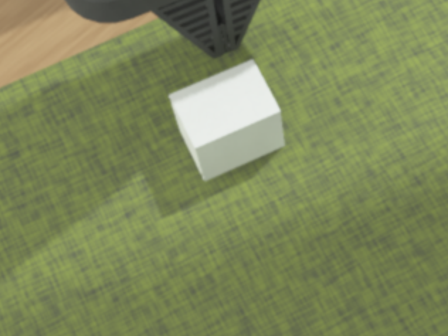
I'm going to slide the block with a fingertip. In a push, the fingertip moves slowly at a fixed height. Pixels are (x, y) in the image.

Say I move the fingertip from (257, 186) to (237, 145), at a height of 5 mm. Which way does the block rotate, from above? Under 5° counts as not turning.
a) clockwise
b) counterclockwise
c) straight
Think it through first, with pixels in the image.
In the image, it goes mostly up.
The center of mass is at (228, 121). Projected to the push's height, it's at (231, 133).
The push's line passes through the center of mass.
Pushing up, through the center of mass, slides it with almost no turn.
Answer: c
